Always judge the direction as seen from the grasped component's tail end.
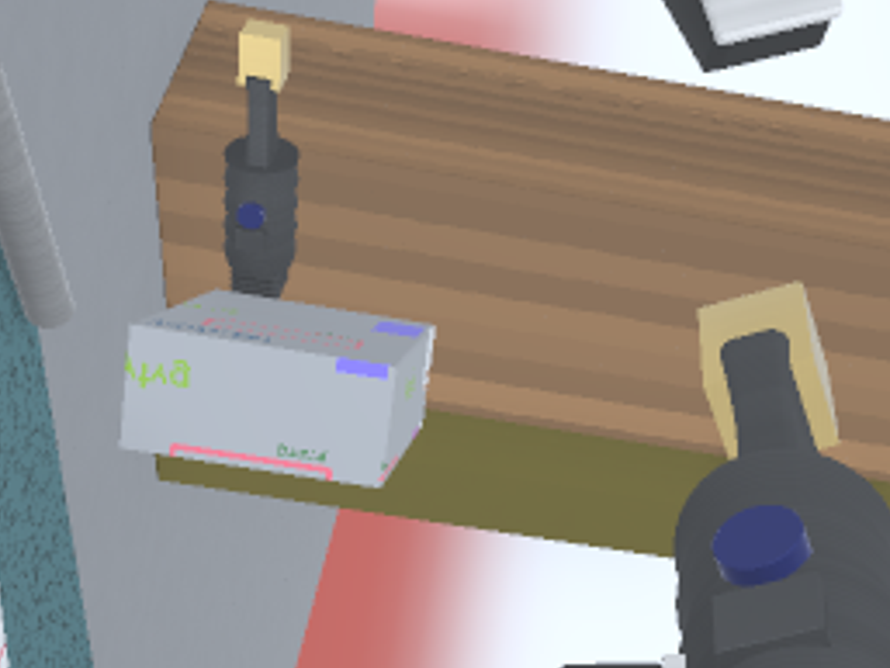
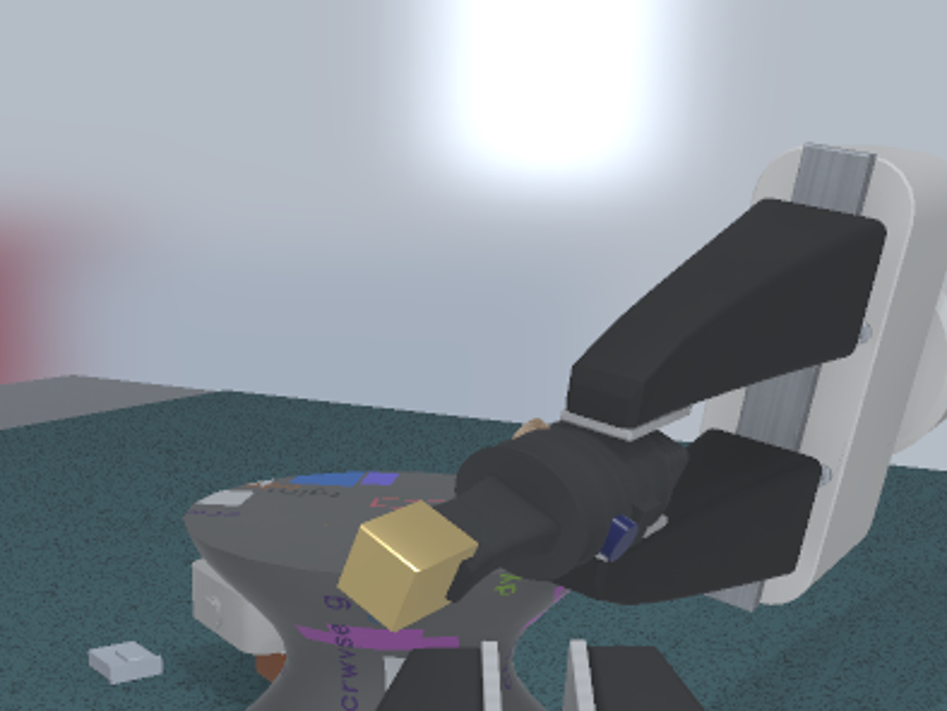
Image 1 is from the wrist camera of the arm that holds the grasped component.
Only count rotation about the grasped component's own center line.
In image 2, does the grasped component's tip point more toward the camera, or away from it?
Toward

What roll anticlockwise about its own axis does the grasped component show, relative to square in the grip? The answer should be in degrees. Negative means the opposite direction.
16.7
